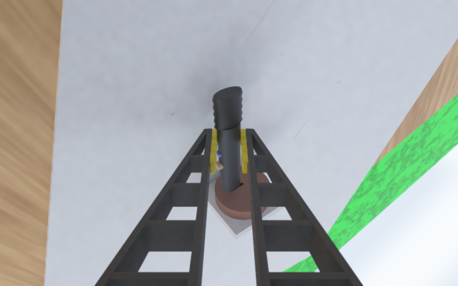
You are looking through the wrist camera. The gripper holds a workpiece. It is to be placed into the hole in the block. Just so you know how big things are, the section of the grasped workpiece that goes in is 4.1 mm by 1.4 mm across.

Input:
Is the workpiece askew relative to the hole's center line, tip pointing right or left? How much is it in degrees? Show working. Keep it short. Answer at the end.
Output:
Tip at x=230, y=191
50 mm back along its center line: x=228, y=122
If it were straight, that would be at x=231, y=121
The difference has a component of 2.7 px left
At about 2.47 px/mm, that's 2.7 / 2.47 = 1.1 mm
Its rear end leans asin(1.1 / 50) = 1° that way, so its tip points right
Final answer: Right, 1 degree
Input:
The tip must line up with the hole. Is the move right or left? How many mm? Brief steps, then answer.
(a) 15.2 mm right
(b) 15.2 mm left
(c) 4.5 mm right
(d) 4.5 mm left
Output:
Tip at x=230, y=191, hole at x=239, y=185
Gap along the axis ≈ 1.5 mm
Pushed straight in, it lands at x=230, y=193
Its miss has a component of 8.8 px left
Scale that way ≈ 1.97 px/mm
Offset = 8.8 / 1.97 = 4.5 mm
Final answer: c
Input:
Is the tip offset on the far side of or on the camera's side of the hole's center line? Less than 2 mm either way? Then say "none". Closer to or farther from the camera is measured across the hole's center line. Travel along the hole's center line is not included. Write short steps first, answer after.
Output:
Tip at x=230, y=191, hole at x=239, y=185
Gap along the axis ≈ 1.5 mm
Pushed straight in, it lands at x=230, y=193
Its miss has a component of 8.4 px towards the camera
Scale that way ≈ 1.62 px/mm
Offset = 8.4 / 1.62 = 5.2 mm
Final answer: Camera's side
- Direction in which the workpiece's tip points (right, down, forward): [0.02, 0.65, 0.76]
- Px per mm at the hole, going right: 2.0
